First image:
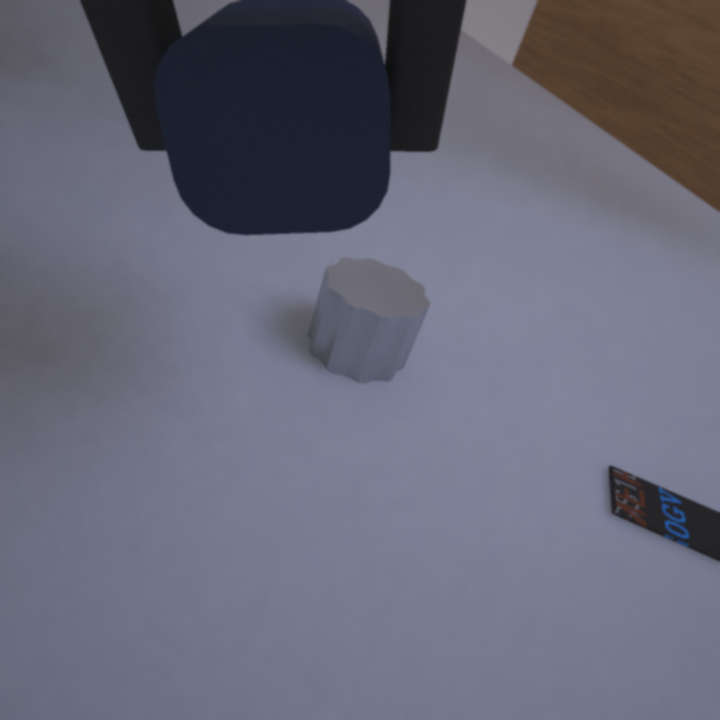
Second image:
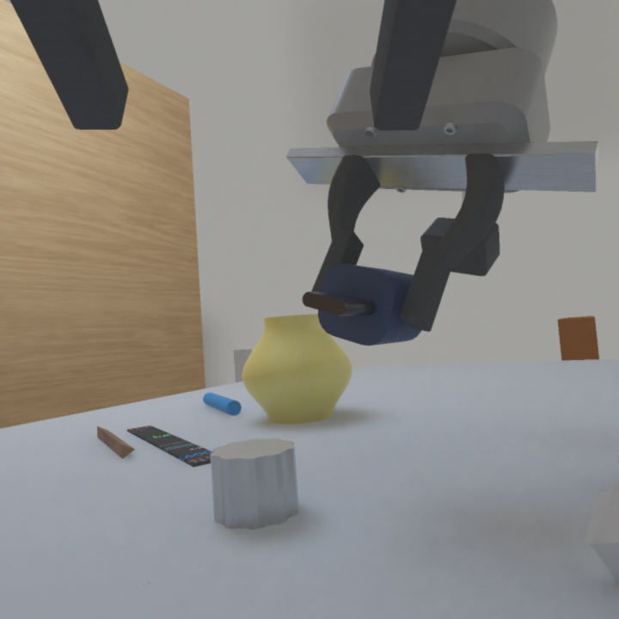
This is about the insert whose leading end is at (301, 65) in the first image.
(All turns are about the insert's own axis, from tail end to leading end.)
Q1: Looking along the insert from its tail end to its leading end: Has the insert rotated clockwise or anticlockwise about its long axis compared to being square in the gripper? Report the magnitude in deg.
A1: 2.8° anticlockwise
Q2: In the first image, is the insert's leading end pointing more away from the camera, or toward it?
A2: Away
